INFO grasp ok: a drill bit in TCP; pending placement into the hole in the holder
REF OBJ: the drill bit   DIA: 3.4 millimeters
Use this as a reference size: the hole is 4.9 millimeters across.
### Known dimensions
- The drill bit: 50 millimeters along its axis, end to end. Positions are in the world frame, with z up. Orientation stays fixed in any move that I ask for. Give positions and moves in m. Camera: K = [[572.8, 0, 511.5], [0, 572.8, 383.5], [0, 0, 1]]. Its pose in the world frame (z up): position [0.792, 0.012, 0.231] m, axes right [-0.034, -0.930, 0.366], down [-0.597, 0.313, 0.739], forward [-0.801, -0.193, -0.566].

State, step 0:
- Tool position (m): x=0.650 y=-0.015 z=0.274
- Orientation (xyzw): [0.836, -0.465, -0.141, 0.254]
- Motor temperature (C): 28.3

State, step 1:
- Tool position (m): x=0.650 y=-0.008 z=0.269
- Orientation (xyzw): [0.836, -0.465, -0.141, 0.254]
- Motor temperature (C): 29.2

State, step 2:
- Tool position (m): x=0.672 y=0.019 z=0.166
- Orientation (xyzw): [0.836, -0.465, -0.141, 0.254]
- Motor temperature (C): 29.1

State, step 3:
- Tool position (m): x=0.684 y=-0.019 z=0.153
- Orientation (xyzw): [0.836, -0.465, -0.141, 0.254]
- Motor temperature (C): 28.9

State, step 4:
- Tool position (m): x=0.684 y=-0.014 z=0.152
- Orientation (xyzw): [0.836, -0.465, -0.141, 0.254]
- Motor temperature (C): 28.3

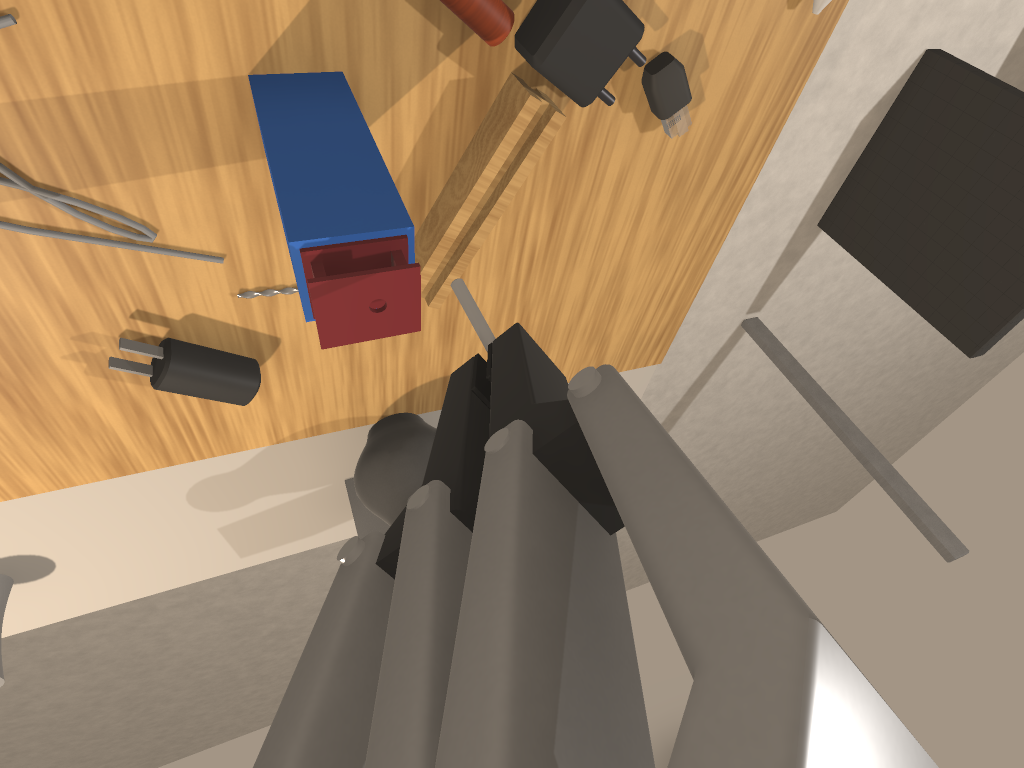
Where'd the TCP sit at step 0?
x=0.650 y=-0.015 z=0.274
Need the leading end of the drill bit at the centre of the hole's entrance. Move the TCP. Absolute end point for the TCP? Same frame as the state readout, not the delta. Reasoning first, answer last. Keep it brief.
Now at x=0.684 y=-0.014 z=0.152
Move by x=-0.011 y=0.020 z=-0.012
x: 0.684 - 0.011 = 0.673
y: -0.014 + 0.020 = 0.006
z: 0.152 - 0.012 = 0.140
Final answer: x=0.673 y=0.006 z=0.140
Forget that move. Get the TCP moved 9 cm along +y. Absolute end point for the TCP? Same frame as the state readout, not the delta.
x=0.684 y=0.076 z=0.152
